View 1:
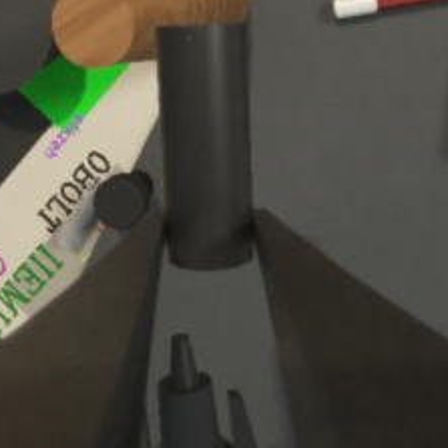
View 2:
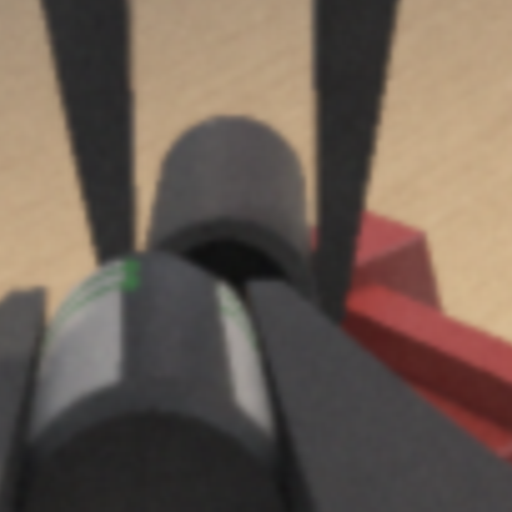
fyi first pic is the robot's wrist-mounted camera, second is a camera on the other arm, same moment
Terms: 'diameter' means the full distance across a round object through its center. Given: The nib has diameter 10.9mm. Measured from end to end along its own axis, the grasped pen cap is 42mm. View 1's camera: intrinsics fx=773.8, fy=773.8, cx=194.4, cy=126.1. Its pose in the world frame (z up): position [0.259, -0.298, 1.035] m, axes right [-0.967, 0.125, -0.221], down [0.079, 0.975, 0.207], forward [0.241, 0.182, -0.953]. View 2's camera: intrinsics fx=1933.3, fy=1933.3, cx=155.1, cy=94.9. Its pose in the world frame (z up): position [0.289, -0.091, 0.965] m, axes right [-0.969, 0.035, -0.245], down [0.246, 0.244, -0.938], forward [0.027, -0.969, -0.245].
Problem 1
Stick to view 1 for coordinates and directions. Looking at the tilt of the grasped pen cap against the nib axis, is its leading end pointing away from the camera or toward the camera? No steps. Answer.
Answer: Away

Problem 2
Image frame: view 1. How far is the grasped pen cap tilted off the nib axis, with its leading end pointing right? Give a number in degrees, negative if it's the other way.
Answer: -3.4

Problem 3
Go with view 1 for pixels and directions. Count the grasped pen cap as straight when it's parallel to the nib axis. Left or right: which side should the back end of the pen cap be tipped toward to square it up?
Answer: Left

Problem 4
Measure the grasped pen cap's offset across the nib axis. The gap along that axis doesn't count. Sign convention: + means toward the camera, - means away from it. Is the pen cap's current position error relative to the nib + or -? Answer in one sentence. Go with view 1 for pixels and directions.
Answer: The error is -.

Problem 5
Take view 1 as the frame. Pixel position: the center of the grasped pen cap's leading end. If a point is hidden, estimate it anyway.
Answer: (209, 257)

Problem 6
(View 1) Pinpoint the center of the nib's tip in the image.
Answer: (179, 336)

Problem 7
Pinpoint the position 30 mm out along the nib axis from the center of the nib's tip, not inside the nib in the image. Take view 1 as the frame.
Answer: (161, 169)

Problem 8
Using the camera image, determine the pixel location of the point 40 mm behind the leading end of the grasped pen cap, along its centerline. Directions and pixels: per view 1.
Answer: (201, 36)

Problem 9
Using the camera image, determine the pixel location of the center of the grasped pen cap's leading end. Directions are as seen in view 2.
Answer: (225, 307)

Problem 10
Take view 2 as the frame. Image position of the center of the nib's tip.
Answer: (147, 285)

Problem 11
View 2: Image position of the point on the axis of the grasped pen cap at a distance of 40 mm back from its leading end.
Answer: (231, 192)

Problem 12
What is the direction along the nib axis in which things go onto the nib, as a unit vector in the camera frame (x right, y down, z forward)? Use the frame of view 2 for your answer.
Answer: [0.01, 0.15, -0.99]

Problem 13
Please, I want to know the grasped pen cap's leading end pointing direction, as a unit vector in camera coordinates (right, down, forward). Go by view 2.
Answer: [-0.05, 0.20, -0.98]

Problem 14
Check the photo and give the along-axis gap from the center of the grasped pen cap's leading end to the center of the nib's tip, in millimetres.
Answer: 12 mm

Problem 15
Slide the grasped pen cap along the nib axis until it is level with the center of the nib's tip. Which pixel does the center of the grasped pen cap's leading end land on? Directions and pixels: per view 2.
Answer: (232, 346)

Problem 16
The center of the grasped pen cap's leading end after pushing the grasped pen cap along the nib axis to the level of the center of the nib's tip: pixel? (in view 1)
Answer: (216, 323)

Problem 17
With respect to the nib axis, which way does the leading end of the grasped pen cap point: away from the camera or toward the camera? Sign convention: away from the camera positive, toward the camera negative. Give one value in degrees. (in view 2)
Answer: +2.7

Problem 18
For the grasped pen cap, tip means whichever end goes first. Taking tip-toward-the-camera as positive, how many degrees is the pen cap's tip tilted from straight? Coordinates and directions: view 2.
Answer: -2.7 degrees
